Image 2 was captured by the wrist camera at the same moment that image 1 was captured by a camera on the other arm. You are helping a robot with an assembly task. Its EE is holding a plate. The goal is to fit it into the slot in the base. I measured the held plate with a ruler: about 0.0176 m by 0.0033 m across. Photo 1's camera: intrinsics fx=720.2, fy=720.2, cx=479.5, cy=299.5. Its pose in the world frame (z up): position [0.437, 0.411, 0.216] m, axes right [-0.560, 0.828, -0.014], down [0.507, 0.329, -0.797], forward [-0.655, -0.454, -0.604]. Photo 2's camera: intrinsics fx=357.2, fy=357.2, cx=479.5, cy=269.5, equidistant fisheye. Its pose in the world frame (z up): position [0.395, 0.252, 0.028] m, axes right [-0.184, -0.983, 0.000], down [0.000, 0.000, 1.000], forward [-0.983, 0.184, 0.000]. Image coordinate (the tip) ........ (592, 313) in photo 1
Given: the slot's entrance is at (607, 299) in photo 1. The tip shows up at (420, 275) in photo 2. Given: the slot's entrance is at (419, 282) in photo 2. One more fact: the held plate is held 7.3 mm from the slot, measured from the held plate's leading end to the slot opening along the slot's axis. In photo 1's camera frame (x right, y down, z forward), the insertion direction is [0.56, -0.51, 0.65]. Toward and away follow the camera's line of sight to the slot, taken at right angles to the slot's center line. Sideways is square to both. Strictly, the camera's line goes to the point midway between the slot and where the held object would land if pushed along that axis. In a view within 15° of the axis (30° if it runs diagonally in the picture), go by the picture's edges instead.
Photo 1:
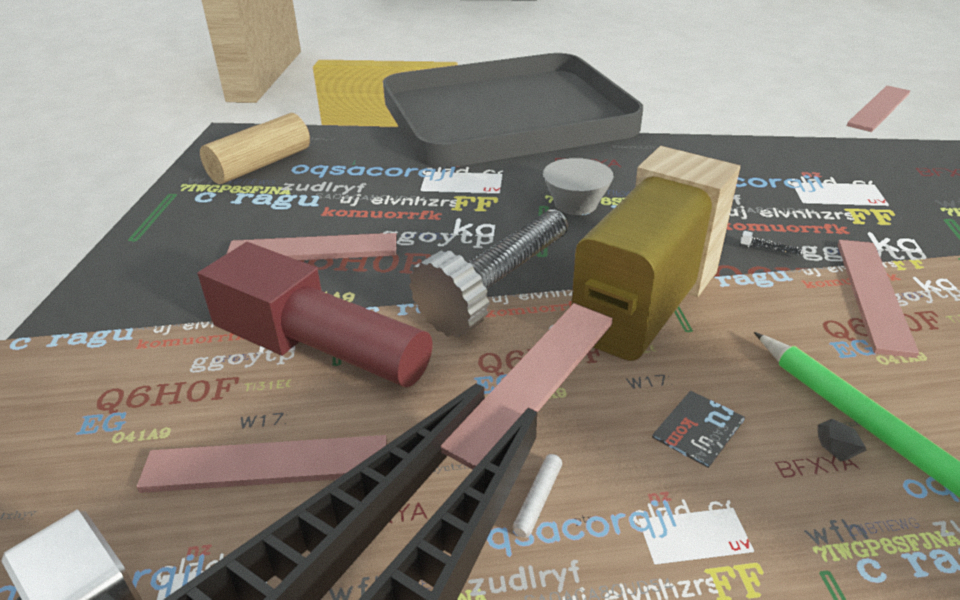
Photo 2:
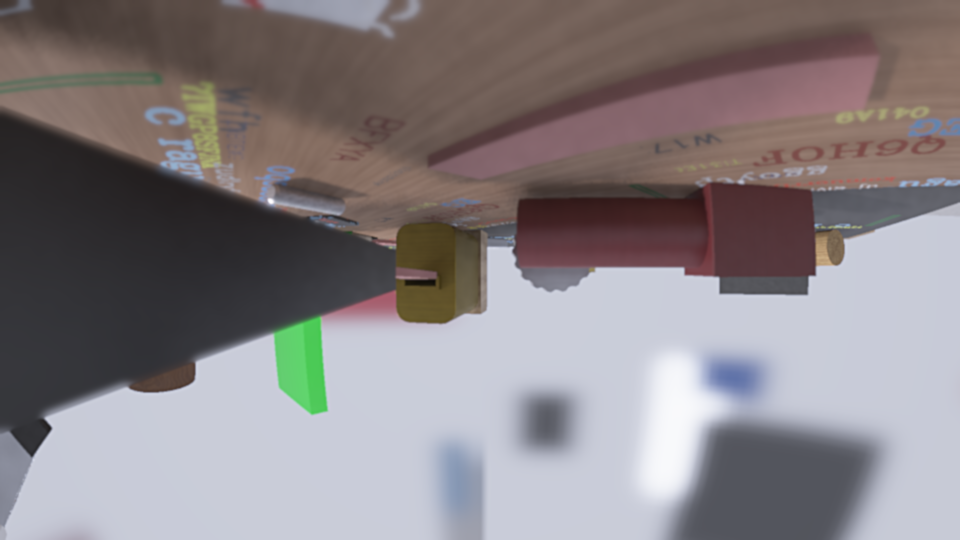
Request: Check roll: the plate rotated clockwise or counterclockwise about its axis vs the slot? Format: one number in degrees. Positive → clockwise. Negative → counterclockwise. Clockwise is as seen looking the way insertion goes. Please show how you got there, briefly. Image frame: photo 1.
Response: Across its tip, its midline runs from (573, 306) to (611, 321)
Matched to the slot, that would run from (573, 306) to (611, 321)
So it's rolled about 0°
=> 0

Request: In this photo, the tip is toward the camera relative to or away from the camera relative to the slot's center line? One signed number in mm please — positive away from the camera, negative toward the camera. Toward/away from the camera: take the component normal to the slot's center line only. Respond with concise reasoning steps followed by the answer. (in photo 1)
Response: Photo 1: tip at (592, 313), slot at (607, 299)
Photo 2: tip at (420, 275), slot at (419, 282)
Let g be the gap along the axis, d the offset away from photo 1's camera, and s the offset to the right in photo 1
s ≈ -0.9 mm
In photo 1 it looks 8.6 mm out along the axis: 0.67 g + 0.74 d = 8.6
In photo 2 it looks -0.6 mm out along the axis: 0.35 g - 0.51 d + 0.79 s = -0.6
Solving: g = 7.4 mm, d = 4.9 mm
=> 4.9

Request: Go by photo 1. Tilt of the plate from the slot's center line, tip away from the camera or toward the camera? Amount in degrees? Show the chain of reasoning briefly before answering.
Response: If it were straight, the plate would be seen about 44° from end-on
It's seen about 46° from end-on
Its back end leans 46 - 44 = 2° away from the camera, so its tip points toward the camera
=> Toward, 2°
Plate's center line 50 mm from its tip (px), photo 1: (527, 387)
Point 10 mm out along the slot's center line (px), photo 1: (596, 311)
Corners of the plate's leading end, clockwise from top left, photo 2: (404, 272), (436, 272), (436, 278), (404, 278)
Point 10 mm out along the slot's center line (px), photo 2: (413, 283)
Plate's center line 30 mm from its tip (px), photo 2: (398, 273)
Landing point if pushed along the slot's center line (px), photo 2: (424, 275)
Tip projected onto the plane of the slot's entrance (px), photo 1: (600, 304)
